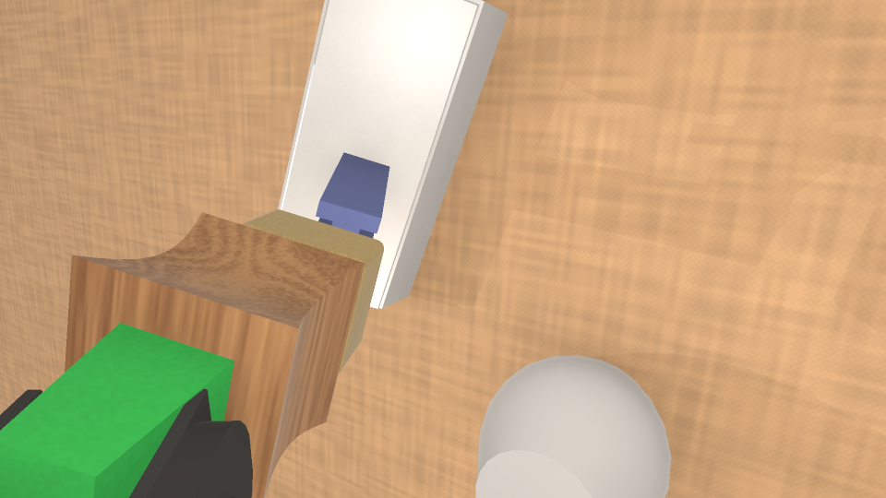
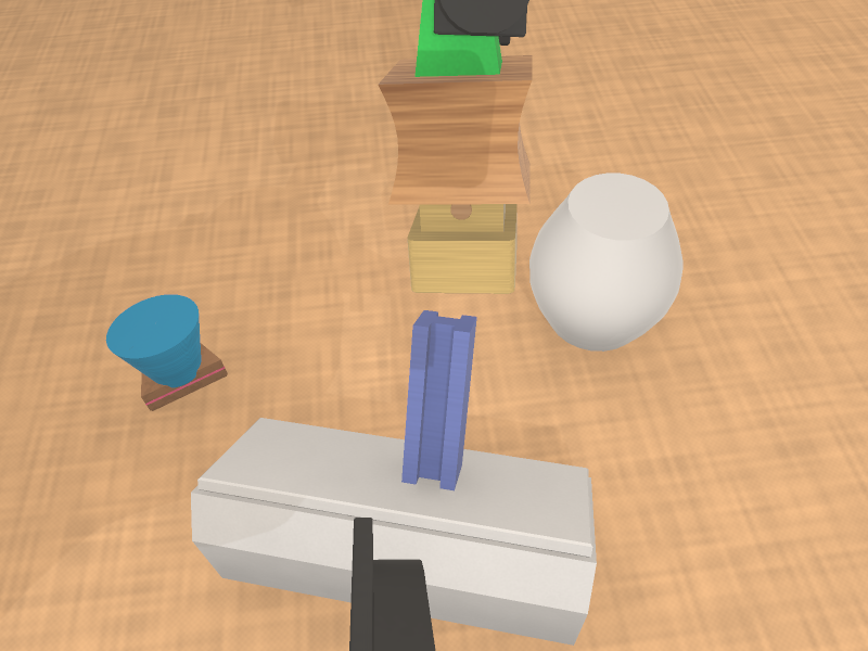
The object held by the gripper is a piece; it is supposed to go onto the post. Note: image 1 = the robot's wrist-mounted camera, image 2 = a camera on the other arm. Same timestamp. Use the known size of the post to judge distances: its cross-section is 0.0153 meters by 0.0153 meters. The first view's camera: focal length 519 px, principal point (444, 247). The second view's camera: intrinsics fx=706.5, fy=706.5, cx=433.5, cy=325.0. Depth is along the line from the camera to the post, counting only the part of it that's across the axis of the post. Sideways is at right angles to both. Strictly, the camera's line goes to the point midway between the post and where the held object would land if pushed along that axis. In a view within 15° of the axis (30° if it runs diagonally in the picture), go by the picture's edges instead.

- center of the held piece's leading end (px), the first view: (317, 278)
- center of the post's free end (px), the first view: (343, 237)
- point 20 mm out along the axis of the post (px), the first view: (331, 274)
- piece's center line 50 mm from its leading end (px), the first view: (171, 401)
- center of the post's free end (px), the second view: (445, 320)
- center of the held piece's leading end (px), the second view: (466, 271)
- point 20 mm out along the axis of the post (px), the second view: (452, 248)
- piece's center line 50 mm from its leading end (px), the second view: (460, 71)
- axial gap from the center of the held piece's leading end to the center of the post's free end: 15 mm
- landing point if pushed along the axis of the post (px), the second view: (461, 325)
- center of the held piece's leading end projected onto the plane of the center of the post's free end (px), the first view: (327, 250)

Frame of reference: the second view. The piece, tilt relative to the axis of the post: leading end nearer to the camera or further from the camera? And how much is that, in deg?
further, 13°

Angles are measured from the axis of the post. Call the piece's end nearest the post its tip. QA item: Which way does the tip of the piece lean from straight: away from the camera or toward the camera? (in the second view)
The tip leans 13° away from the camera.

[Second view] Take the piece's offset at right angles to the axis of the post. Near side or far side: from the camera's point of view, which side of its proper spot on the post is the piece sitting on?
Near side

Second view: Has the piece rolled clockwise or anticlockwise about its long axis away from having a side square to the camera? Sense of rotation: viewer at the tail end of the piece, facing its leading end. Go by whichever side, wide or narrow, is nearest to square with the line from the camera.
clockwise

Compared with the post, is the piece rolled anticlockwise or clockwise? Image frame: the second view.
anticlockwise

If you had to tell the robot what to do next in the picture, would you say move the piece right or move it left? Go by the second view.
I'd say move it left.

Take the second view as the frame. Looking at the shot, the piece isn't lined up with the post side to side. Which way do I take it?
Left

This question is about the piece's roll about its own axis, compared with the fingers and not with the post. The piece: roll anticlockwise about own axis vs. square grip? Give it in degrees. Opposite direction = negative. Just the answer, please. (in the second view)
-13

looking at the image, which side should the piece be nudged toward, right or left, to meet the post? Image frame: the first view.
right

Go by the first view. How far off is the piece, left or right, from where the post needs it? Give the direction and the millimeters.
2 mm left
